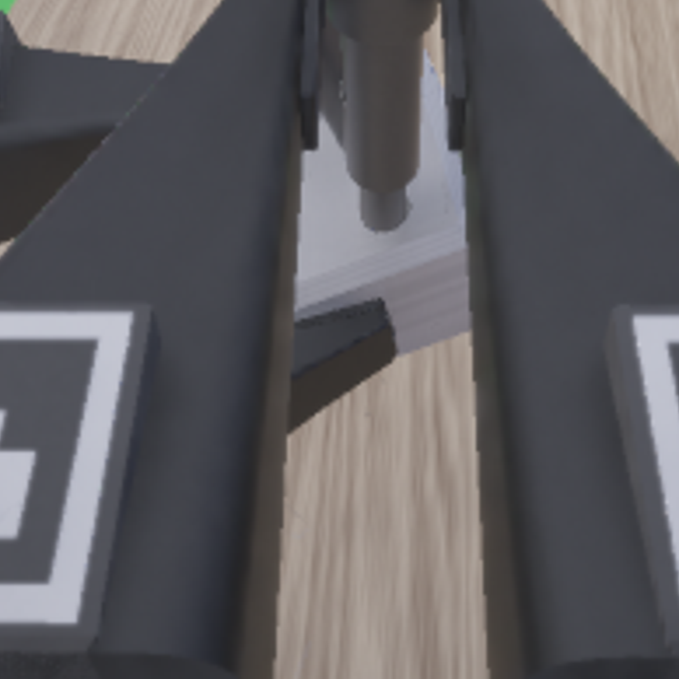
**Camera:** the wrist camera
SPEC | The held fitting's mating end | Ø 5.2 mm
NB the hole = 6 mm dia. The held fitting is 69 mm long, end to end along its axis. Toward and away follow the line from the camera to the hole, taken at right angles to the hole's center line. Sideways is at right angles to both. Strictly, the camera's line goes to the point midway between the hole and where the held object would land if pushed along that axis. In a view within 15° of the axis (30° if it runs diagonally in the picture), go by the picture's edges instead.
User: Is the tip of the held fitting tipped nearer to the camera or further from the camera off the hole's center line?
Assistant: further
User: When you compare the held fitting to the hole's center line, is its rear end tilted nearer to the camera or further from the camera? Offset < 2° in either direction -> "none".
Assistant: nearer
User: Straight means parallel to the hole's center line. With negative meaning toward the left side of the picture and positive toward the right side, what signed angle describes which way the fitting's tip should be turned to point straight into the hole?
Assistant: +17°
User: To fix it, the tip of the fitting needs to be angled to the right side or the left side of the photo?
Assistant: It needs to be angled to the right side.
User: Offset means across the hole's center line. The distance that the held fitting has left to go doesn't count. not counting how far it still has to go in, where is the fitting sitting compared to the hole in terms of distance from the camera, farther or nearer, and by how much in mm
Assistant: nearer, 1.4 mm
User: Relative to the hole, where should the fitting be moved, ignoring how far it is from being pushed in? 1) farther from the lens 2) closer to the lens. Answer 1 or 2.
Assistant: 1
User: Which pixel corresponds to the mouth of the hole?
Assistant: [386, 210]
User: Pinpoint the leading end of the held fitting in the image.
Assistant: [382, 213]
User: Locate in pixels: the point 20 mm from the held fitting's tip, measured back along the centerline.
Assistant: [382, 97]
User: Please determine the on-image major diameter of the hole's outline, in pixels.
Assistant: 51
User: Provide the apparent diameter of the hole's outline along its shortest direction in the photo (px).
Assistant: 40
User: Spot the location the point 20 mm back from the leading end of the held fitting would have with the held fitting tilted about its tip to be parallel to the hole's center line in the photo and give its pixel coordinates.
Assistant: [319, 104]
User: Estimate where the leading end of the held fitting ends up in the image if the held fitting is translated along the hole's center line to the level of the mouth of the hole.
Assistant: [386, 221]
